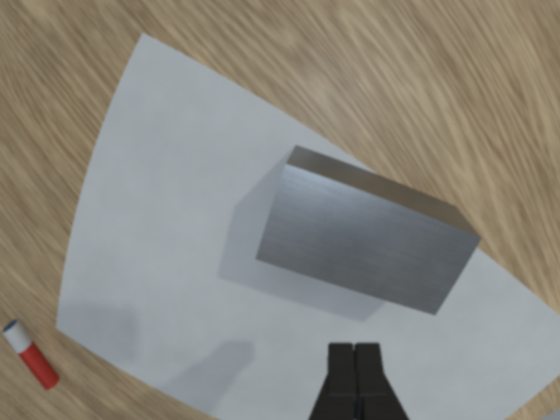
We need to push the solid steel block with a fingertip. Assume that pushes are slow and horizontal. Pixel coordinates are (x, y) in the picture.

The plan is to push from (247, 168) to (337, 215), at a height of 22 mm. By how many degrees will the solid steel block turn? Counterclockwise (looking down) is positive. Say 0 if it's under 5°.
0
